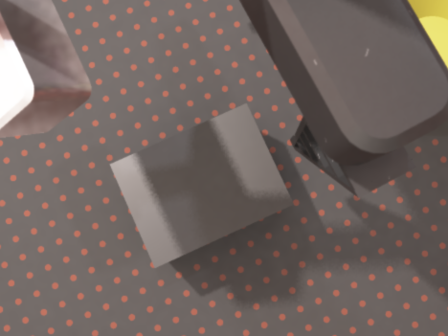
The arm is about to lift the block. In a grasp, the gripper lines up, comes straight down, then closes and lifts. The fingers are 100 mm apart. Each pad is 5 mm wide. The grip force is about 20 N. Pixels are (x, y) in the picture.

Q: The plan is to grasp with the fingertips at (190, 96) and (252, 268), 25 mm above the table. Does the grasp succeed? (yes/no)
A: yes
